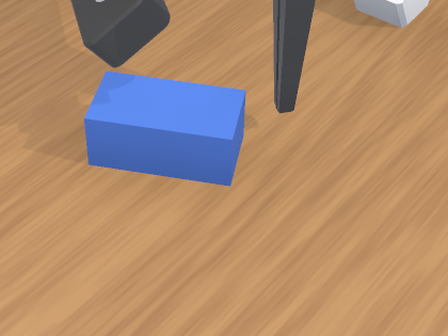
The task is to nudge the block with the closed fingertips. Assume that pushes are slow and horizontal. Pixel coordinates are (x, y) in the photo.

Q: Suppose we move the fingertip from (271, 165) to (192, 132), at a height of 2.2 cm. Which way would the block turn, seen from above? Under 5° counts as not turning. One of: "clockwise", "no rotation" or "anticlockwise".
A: no rotation
